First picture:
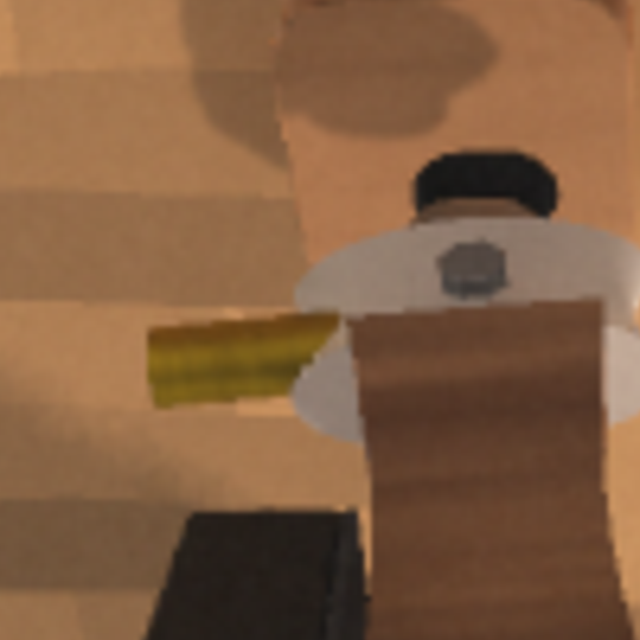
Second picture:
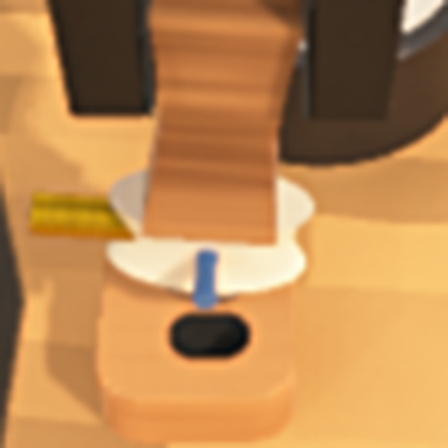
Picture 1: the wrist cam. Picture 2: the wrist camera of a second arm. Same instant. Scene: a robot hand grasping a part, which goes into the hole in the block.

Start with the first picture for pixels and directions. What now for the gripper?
Swing the part's tail end 5° left, pivoting on its tip. Shift the part 0.7 mm right and 2.0 mm farther from the camera. Then guide it straight in.
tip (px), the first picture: (471, 235)
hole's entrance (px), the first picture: (485, 194)
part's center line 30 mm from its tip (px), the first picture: (493, 555)
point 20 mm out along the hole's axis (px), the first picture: (471, 379)
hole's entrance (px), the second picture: (209, 335)
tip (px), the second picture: (203, 284)
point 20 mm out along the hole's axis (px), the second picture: (203, 232)
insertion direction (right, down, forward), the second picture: [-0.02, 0.60, 0.80]
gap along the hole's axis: 7.6 mm
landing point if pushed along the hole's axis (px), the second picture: (206, 321)
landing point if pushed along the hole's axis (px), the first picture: (476, 171)
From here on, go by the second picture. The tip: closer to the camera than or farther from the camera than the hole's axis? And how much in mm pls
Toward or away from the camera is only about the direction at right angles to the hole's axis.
farther, 2.1 mm
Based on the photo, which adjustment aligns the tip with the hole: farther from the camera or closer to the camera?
closer
